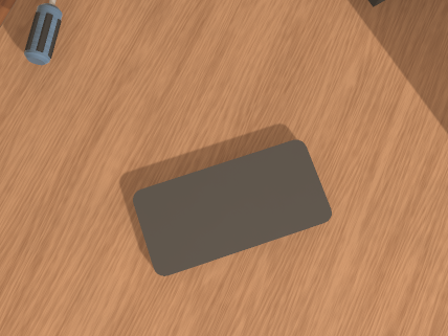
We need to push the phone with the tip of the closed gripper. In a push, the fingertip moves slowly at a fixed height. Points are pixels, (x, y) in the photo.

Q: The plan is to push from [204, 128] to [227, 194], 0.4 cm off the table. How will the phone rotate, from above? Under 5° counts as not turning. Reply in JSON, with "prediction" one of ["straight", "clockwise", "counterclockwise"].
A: {"prediction": "straight"}
